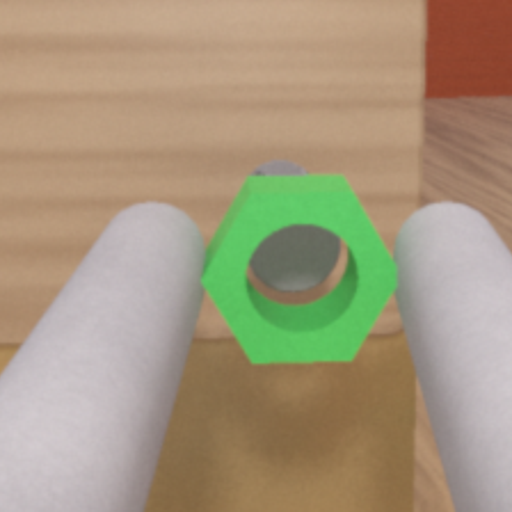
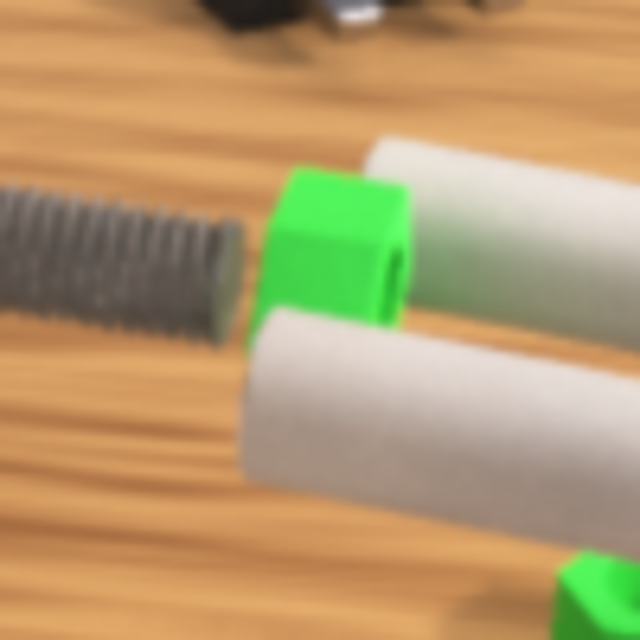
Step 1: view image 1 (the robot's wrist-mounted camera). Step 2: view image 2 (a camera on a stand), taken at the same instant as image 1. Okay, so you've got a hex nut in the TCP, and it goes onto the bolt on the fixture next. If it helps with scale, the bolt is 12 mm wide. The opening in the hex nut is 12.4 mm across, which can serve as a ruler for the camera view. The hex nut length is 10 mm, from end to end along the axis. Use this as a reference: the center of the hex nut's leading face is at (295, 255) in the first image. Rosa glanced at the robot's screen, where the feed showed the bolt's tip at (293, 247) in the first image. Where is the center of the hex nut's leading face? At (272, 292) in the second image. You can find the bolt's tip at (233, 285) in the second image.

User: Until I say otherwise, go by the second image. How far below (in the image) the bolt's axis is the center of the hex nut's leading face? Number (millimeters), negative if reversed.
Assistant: 0.1

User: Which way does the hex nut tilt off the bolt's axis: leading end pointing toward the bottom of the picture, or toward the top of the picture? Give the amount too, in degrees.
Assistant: 0.2 degrees up
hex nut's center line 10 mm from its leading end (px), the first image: (302, 278)
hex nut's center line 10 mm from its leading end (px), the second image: (385, 310)
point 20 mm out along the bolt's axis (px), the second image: (457, 321)
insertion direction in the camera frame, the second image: [-0.98, -0.15, 0.12]
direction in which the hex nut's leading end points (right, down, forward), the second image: [-0.98, -0.16, 0.12]
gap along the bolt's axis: 3.6 mm
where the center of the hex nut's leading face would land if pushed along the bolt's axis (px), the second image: (232, 285)
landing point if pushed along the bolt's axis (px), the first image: (293, 247)
